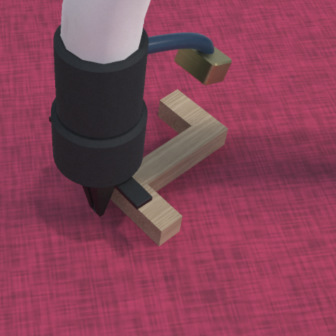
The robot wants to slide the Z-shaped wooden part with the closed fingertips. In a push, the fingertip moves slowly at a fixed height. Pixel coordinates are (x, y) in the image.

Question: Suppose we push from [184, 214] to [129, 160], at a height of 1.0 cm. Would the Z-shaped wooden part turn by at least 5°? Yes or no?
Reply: Yes
